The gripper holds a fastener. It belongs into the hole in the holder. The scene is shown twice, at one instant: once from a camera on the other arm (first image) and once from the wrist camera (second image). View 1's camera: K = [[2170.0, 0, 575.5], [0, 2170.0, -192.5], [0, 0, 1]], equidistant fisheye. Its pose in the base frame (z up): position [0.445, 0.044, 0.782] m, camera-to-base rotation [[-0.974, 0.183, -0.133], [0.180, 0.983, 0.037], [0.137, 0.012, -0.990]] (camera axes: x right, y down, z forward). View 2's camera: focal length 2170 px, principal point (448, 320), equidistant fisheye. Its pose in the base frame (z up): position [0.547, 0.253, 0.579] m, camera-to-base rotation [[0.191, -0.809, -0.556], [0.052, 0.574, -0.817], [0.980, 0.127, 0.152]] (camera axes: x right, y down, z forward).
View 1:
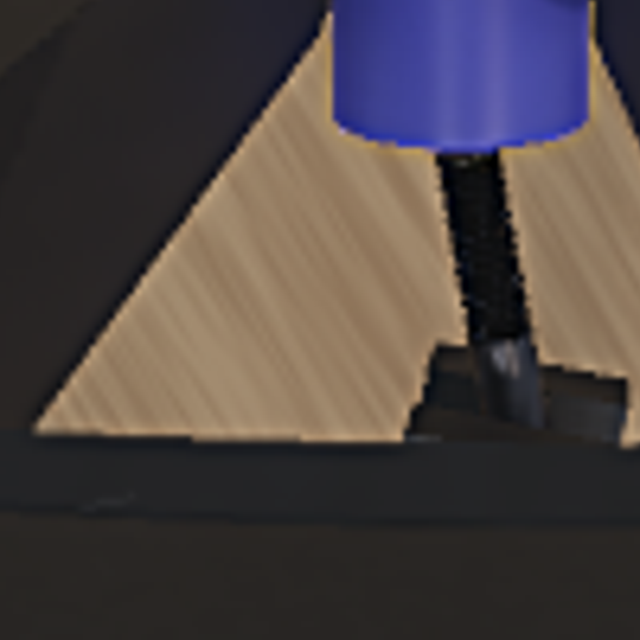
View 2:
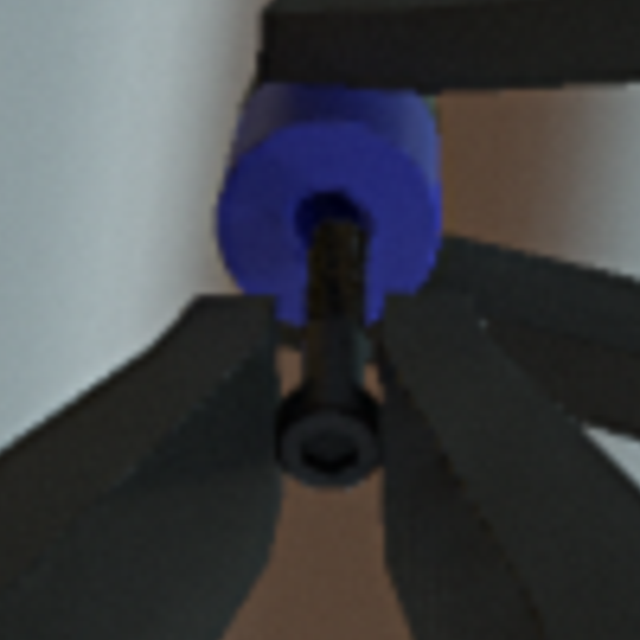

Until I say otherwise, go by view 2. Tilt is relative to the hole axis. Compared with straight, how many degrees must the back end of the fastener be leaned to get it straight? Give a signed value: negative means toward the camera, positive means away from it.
-10°
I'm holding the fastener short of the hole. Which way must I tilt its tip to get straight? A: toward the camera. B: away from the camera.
B
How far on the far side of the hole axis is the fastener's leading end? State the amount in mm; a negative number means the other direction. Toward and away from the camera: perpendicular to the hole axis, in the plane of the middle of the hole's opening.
0
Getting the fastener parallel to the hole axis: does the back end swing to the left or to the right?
Left
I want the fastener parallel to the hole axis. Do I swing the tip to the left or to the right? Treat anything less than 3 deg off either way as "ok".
ok
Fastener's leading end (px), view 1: (466, 150)
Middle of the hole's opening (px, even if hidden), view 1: (460, 119)
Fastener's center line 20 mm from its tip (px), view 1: (506, 368)
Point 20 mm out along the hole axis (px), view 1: (461, 339)
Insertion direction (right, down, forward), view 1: [0.01, -1.00, -0.09]
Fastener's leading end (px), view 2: (339, 243)
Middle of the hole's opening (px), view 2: (326, 227)
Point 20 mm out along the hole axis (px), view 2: (316, 311)
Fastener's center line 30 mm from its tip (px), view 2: (330, 431)
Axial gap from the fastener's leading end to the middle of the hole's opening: 2 mm
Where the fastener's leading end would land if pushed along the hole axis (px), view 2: (340, 233)
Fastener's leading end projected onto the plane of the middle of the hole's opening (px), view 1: (466, 123)
